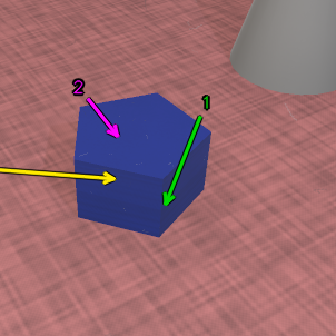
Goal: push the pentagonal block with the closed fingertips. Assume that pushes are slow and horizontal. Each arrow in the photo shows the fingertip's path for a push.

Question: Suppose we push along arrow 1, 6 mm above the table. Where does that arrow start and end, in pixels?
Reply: From [200, 117] to [165, 203]

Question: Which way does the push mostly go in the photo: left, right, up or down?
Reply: down

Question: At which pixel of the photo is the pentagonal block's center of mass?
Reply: [136, 161]

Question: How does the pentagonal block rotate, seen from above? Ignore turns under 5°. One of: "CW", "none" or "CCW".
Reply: CW
